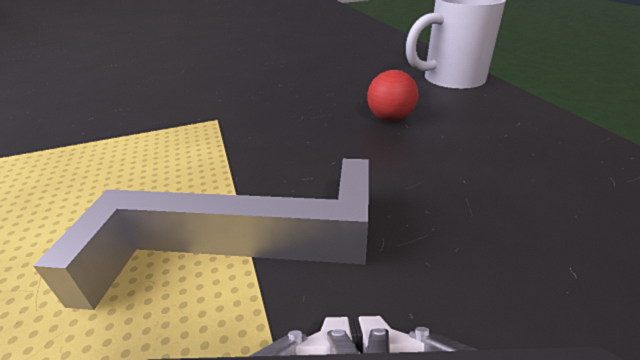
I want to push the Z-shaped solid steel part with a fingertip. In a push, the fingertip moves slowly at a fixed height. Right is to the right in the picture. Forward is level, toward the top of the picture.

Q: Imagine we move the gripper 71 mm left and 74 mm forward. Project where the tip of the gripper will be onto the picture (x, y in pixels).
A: (222, 220)

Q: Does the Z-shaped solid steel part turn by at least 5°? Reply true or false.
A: true

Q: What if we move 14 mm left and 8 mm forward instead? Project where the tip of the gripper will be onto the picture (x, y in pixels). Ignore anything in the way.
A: (319, 320)
